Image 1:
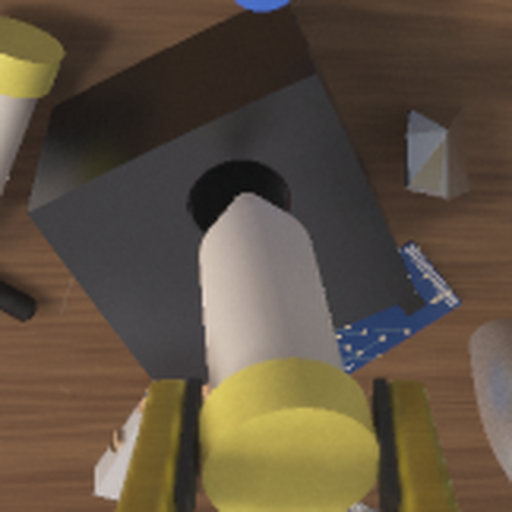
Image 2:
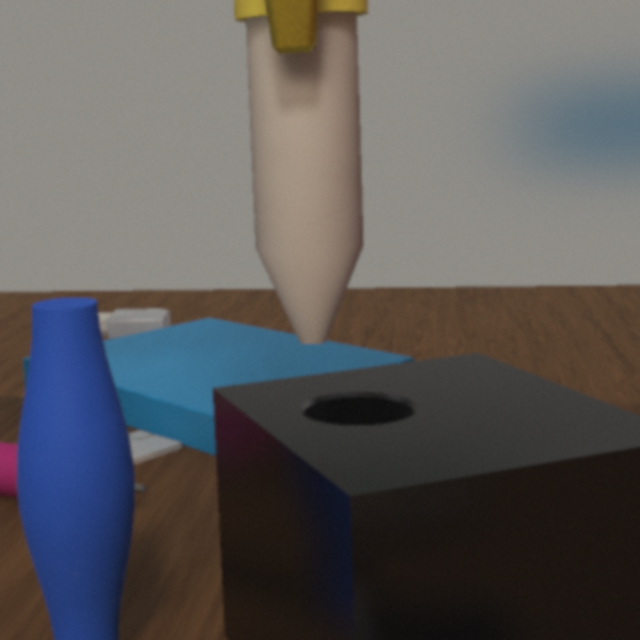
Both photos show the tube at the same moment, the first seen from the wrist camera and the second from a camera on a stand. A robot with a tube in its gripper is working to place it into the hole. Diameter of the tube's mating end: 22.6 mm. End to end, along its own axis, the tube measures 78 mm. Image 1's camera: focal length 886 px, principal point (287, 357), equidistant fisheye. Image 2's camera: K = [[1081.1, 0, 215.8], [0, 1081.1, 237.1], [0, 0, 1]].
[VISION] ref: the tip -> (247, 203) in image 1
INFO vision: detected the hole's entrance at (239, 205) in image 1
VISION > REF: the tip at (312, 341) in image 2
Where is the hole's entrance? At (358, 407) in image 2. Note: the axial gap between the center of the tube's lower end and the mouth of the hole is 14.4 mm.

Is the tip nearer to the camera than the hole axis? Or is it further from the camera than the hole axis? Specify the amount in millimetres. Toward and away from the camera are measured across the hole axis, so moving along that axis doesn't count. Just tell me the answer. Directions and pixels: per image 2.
1.0 mm further
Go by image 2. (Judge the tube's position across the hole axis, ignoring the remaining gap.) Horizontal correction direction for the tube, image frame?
right
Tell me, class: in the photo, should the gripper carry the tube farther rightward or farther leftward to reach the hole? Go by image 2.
It should carry it farther rightward.
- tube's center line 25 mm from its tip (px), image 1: (258, 268)
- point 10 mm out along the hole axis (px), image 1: (242, 227)
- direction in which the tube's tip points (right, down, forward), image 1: [-0.12, -0.65, 0.75]
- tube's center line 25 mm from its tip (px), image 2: (308, 223)
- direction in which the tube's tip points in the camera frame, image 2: [0.05, 0.99, 0.13]
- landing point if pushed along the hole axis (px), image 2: (315, 407)
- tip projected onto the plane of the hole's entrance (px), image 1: (242, 172)
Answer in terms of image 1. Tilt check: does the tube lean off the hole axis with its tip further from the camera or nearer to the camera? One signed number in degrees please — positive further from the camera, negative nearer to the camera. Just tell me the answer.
0
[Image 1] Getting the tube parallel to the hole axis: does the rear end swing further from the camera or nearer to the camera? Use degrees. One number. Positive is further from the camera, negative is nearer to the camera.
0
